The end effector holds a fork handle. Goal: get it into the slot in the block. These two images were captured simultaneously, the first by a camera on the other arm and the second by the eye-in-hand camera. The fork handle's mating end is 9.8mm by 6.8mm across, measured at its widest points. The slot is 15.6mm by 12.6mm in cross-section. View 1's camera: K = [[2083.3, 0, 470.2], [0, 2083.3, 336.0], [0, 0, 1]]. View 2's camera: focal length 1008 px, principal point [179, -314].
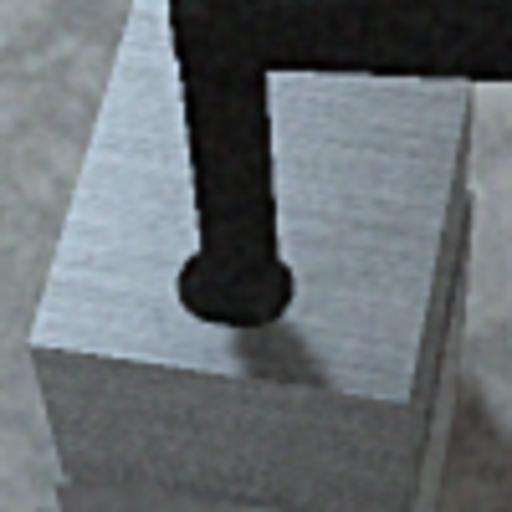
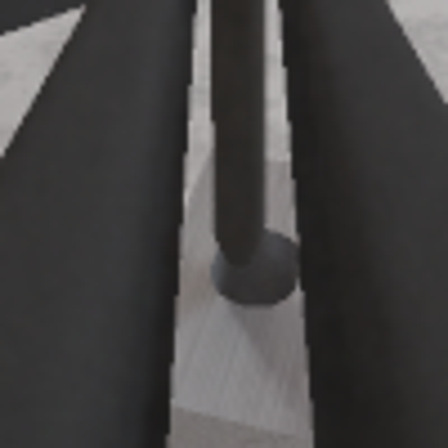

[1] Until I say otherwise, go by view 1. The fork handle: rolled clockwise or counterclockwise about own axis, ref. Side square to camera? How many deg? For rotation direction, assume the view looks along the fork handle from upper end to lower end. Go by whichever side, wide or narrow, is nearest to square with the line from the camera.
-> clockwise, 16°
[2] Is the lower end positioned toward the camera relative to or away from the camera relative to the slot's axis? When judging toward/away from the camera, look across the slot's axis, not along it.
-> toward
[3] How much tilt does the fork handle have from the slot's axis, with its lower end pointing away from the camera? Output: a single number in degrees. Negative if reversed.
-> 0
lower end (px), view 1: [243, 287]
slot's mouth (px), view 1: [235, 286]
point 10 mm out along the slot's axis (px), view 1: [231, 244]
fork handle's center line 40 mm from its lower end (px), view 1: [226, 100]
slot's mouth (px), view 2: [256, 265]
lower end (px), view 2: [240, 251]
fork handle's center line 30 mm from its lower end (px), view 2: [238, 56]
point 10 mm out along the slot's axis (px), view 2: [256, 202]
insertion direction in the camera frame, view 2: [0.02, 0.99, 0.17]
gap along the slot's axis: 3.0 mm
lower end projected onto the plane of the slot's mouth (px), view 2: [240, 270]
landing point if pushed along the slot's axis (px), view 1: [244, 300]
